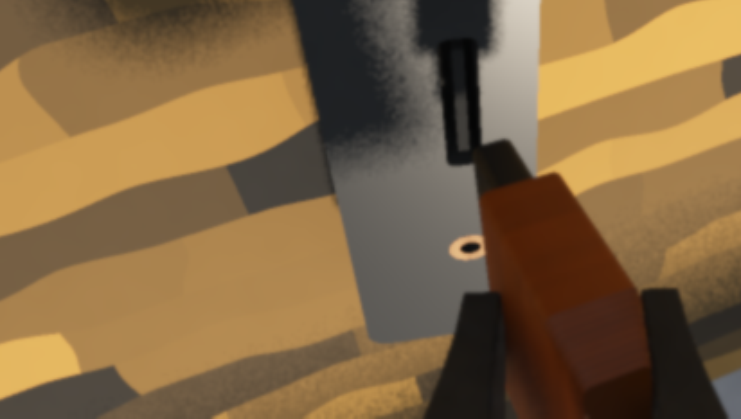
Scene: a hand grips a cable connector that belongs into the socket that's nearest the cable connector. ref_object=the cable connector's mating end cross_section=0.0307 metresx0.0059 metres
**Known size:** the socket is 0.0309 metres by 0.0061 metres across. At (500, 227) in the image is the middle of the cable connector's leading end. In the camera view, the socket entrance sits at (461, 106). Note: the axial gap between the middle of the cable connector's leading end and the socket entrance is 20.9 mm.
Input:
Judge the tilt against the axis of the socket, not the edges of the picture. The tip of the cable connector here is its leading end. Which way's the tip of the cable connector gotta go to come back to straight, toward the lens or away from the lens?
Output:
Toward
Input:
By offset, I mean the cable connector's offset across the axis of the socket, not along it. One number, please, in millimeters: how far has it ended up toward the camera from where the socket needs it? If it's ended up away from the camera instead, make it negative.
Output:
-3.1 mm
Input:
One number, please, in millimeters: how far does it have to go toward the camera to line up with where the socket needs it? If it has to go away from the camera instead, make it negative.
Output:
+3.1 mm
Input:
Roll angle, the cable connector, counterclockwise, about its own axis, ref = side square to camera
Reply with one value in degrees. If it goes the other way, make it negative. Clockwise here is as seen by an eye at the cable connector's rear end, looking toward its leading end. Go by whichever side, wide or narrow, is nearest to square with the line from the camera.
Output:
-16.5
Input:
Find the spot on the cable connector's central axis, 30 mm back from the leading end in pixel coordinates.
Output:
(583, 381)
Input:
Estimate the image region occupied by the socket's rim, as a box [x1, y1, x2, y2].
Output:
[437, 38, 482, 165]
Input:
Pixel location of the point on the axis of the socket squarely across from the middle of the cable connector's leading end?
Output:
(476, 219)
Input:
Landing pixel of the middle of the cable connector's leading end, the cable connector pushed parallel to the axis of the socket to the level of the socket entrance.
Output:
(483, 115)
